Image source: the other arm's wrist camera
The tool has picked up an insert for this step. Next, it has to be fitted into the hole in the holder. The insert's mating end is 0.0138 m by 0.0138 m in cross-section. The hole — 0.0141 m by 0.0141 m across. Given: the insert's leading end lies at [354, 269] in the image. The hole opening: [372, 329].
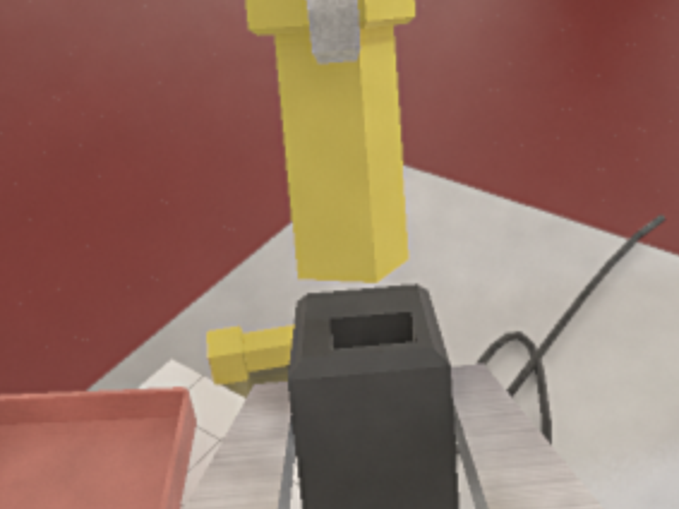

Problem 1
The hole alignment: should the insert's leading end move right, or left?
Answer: Right
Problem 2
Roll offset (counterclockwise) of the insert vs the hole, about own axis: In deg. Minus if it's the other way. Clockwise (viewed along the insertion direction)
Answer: -25
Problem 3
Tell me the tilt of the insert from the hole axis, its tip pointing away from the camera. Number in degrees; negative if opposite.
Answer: -2
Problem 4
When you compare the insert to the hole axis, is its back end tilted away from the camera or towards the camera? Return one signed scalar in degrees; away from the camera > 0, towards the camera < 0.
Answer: +2
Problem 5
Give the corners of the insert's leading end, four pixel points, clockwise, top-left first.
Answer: [297, 279], [334, 256], [409, 259], [376, 283]
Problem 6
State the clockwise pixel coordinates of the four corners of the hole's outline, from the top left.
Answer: [330, 318], [410, 311], [417, 341], [329, 349]
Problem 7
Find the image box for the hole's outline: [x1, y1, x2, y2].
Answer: [329, 311, 417, 349]
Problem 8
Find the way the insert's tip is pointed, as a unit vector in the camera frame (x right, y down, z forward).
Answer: [0.07, 0.97, 0.22]
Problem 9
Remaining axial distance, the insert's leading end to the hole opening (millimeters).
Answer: 10.8 mm
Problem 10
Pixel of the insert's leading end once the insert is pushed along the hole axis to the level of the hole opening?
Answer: [360, 330]
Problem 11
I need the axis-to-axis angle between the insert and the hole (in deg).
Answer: 2
